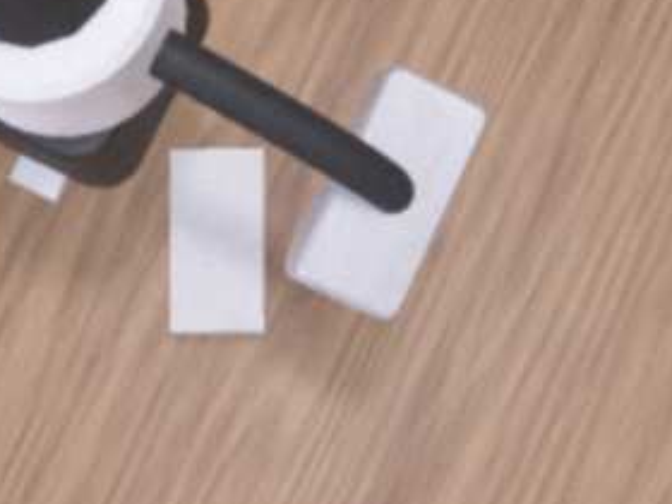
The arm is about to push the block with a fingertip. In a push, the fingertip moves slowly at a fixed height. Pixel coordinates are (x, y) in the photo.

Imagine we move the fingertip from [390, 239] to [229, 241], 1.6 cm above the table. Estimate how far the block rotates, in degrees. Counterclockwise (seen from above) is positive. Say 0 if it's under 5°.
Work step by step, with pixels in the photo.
In the photo, it goes mostly left.
The center of mass is at [218, 242].
The push's line passes through the center of mass.
Pushing left, through the center of mass, slides it with almost no turn.
Answer: 0
